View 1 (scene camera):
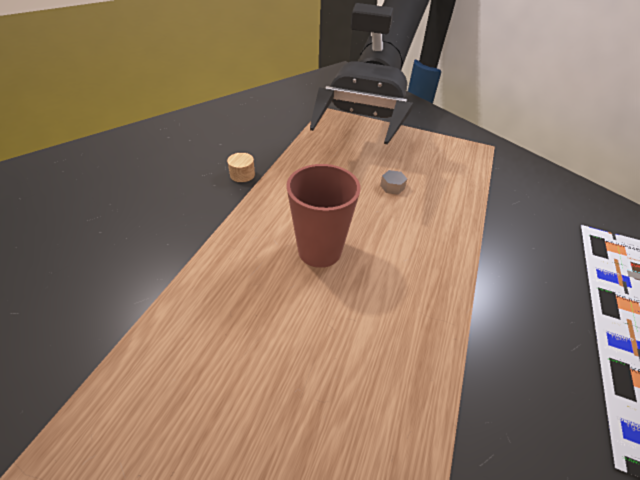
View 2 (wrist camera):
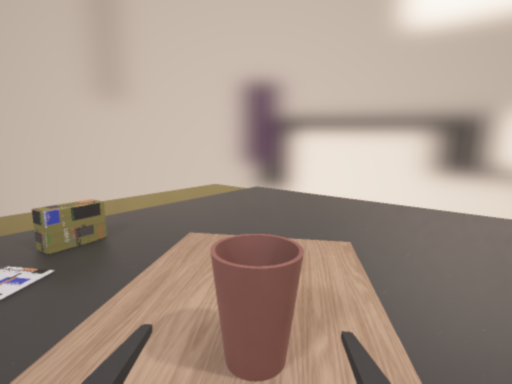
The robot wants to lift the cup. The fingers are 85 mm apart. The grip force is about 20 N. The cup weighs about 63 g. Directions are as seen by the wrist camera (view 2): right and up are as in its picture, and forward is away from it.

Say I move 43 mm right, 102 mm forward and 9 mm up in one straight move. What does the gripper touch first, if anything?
The cup

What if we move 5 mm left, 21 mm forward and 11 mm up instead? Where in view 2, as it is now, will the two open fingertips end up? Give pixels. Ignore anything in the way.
(157, 289) and (319, 294)

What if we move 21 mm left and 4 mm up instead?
(106, 320) and (294, 326)
